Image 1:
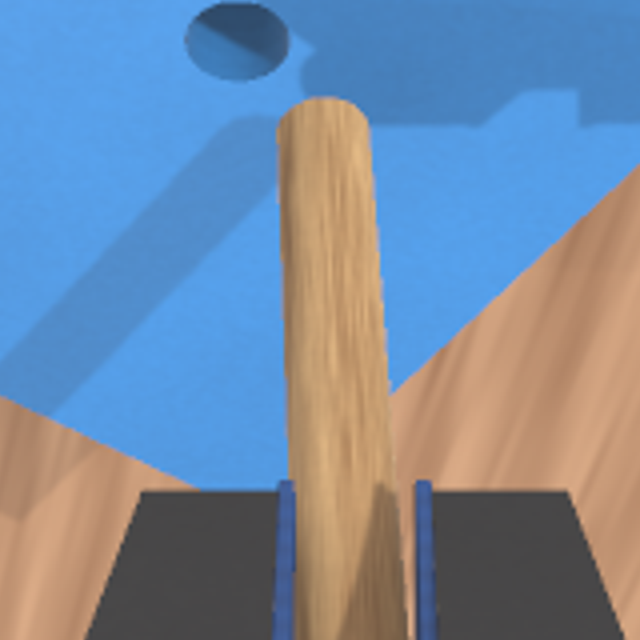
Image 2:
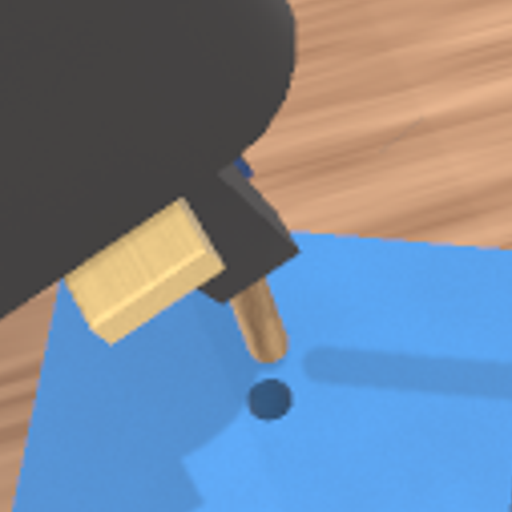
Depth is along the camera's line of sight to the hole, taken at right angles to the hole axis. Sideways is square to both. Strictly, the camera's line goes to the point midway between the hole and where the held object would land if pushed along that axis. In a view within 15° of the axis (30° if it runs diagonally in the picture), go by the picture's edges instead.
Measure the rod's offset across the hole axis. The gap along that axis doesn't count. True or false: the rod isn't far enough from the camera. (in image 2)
False

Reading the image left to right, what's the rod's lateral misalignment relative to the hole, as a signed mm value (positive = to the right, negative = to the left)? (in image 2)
+2.7 mm

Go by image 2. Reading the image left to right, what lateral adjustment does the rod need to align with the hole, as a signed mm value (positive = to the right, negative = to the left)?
-2.7 mm

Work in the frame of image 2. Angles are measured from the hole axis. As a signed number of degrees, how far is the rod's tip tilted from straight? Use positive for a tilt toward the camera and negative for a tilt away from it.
+2°

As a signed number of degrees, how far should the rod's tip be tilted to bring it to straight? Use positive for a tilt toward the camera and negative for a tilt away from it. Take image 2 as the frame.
-2°
